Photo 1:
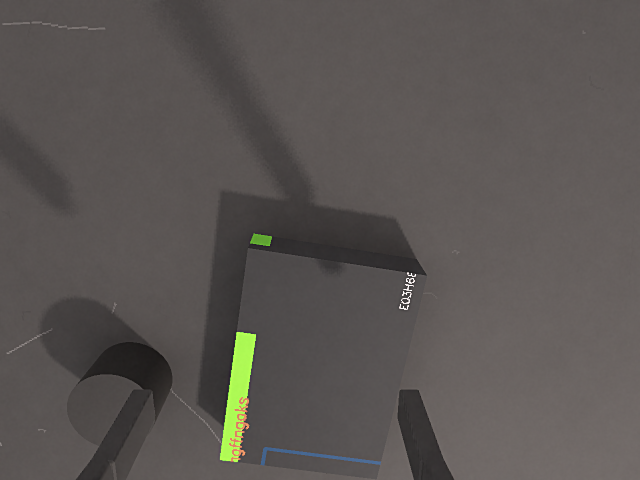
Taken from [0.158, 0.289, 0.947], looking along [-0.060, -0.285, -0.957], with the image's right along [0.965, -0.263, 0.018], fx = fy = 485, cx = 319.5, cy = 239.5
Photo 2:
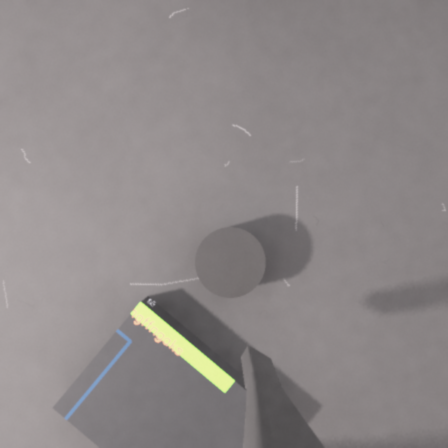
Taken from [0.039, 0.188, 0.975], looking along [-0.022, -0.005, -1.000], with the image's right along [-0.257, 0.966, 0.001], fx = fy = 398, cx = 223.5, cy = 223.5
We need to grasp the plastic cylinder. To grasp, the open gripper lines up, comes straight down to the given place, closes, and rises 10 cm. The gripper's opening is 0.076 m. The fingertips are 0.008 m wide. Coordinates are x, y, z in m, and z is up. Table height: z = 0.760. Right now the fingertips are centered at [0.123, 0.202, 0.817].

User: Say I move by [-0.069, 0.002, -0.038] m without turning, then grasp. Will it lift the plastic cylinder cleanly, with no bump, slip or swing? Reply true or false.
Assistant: true

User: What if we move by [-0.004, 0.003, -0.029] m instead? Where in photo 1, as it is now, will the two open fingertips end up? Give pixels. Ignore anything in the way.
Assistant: [166, 351] and [373, 352]

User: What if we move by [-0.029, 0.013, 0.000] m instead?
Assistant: [49, 393] and [296, 392]
